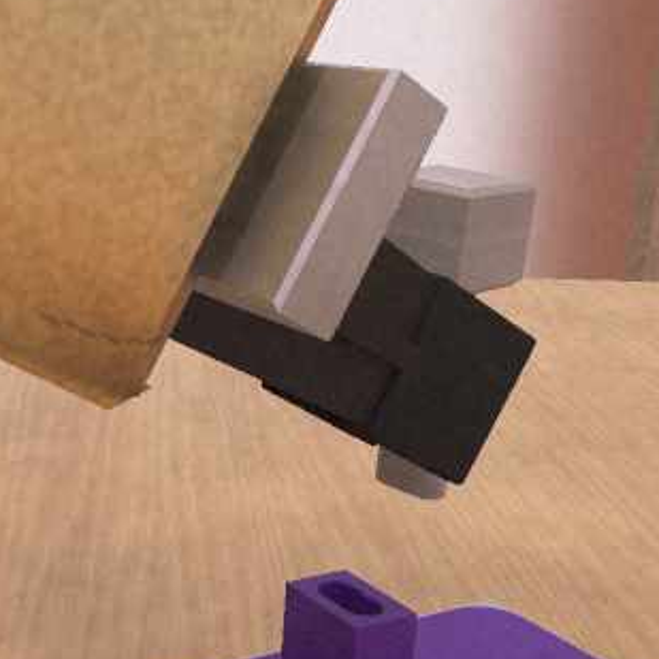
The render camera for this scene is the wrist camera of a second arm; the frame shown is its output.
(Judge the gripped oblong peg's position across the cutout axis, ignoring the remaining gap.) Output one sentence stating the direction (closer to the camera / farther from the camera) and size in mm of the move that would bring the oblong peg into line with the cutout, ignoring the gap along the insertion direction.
Move it 8.1 mm closer to the camera.
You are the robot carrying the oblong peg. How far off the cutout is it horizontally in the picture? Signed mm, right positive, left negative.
+7.2 mm
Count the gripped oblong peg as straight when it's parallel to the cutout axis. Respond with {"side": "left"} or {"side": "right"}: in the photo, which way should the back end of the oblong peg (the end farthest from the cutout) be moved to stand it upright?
{"side": "left"}
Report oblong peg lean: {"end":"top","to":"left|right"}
{"end":"top","to":"right"}
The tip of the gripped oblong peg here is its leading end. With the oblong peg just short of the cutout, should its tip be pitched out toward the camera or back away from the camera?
Out toward the camera
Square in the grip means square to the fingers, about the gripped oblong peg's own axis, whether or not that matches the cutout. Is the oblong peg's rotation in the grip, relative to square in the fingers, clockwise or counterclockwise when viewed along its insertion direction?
Counterclockwise
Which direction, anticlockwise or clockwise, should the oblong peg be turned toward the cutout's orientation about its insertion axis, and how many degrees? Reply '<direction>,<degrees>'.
clockwise,15
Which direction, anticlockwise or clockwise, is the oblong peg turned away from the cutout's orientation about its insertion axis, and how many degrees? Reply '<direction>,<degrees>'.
anticlockwise,15
